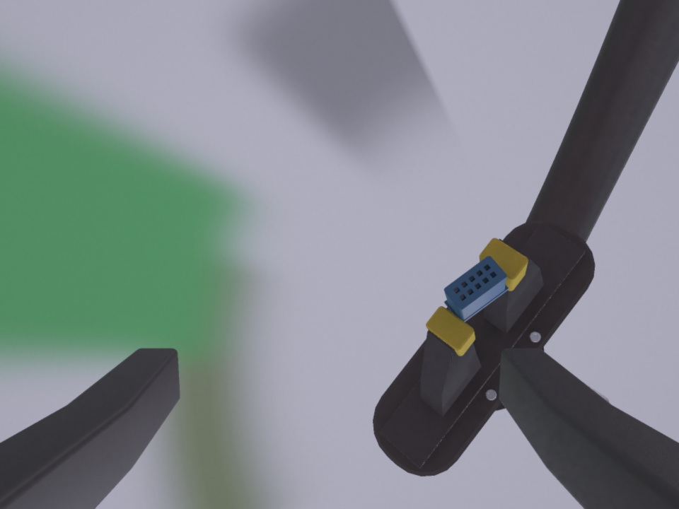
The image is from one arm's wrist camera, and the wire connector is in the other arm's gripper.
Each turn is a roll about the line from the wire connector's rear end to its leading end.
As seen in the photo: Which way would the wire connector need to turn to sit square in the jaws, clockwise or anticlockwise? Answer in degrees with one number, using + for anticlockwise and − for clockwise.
15
